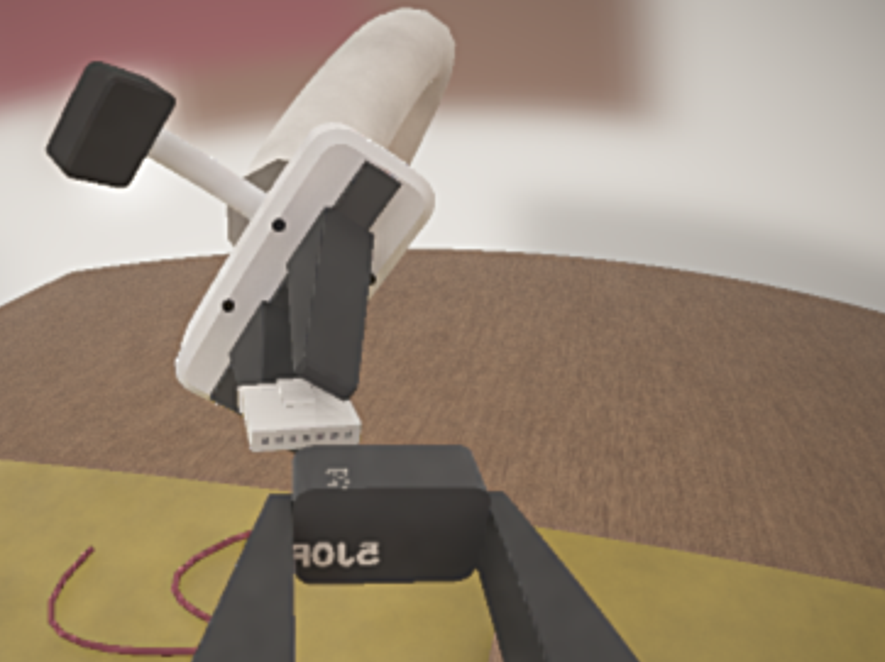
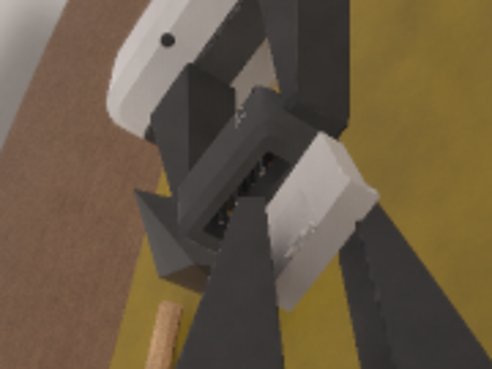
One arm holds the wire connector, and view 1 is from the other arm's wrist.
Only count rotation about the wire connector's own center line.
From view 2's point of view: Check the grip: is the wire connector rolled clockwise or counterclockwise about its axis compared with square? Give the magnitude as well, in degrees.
31° clockwise
